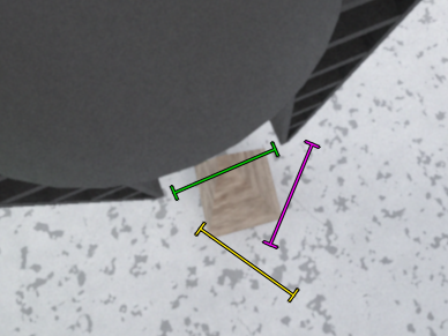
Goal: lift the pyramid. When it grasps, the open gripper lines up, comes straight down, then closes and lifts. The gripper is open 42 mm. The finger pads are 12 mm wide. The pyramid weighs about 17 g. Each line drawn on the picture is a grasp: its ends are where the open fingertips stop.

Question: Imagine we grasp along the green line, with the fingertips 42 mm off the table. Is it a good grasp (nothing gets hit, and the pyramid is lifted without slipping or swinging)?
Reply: Yes.
